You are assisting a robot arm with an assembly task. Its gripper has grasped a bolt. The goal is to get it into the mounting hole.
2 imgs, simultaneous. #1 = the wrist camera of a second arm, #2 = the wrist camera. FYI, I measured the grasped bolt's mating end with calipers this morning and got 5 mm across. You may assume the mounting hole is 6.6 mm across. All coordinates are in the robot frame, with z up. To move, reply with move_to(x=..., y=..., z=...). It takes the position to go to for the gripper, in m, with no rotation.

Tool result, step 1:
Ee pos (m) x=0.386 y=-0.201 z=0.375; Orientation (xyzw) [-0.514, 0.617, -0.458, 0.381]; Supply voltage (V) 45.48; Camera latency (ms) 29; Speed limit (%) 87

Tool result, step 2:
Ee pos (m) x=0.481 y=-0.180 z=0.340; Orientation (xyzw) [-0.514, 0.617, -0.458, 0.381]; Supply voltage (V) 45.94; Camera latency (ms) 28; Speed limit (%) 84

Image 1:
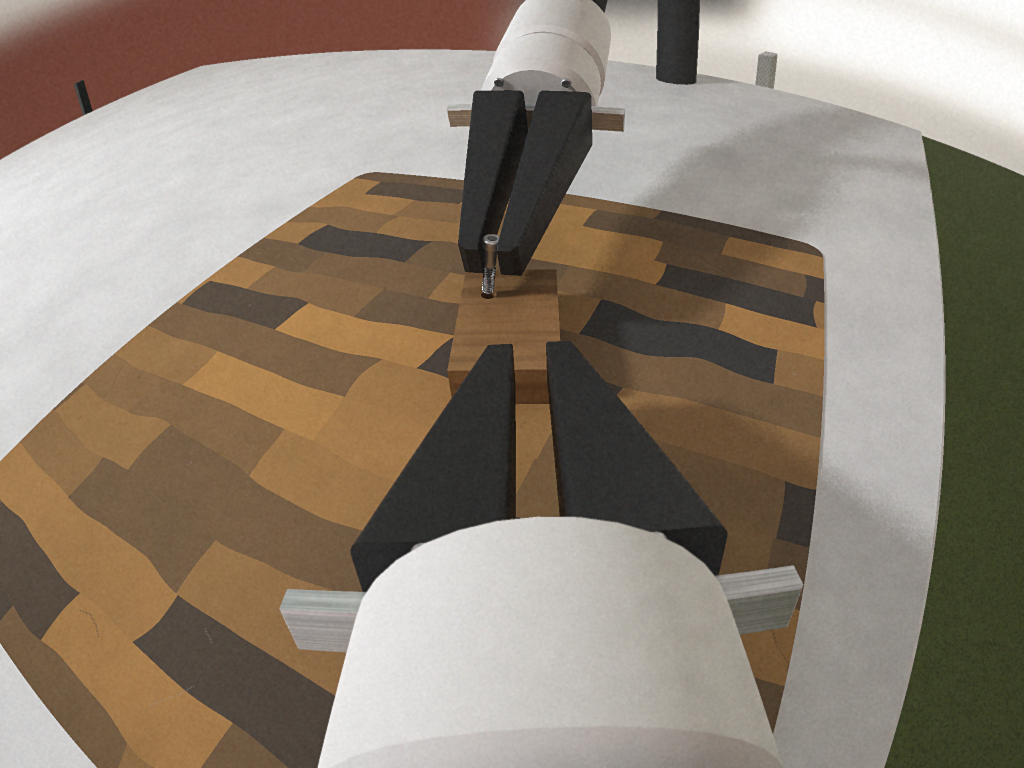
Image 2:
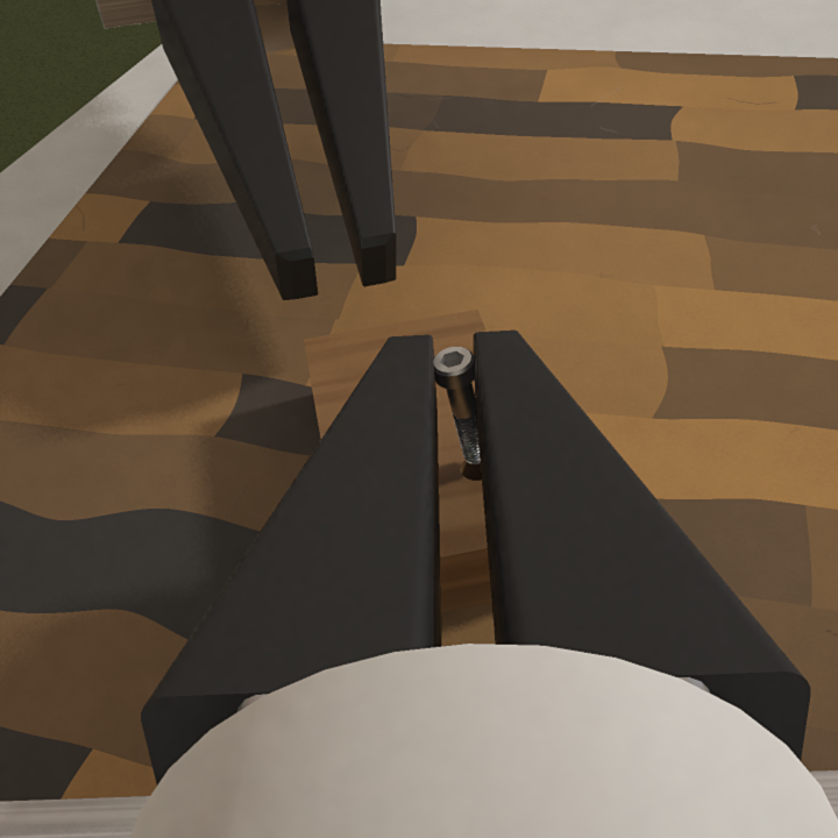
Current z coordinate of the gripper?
0.340 m

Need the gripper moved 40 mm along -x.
move_to(x=0.441, y=-0.180, z=0.340)

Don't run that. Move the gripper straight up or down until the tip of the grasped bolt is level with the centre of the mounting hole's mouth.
move_to(x=0.481, y=-0.180, z=0.337)
